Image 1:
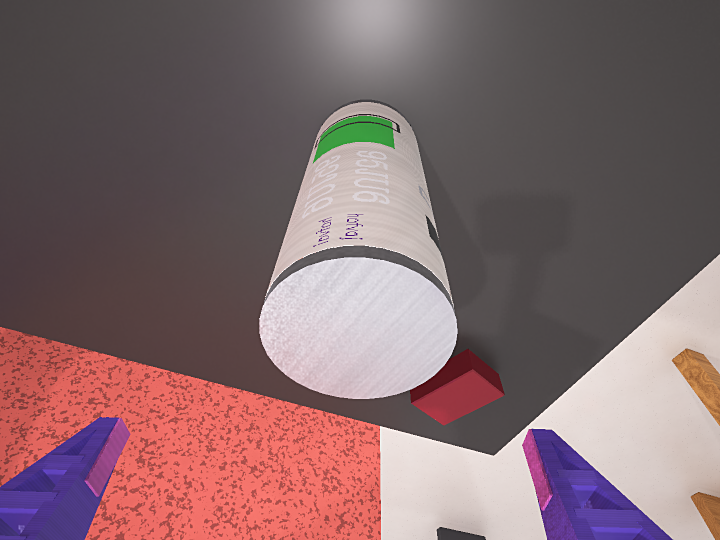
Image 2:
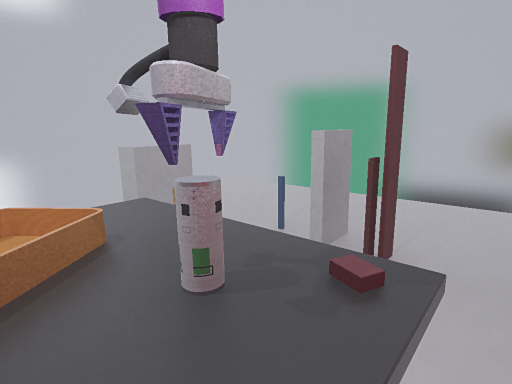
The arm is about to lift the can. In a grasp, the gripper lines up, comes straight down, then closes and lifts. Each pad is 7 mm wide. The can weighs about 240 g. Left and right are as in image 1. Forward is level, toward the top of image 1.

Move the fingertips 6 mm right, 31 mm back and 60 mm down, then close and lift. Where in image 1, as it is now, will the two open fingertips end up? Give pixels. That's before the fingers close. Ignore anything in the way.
[239, 338] and [479, 343]

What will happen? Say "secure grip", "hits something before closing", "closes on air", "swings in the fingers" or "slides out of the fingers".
closes on air

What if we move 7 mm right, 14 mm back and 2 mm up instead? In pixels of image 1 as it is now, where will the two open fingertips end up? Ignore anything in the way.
[168, 463] and [542, 474]

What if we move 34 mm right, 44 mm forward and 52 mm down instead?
[286, 167] and [636, 172]
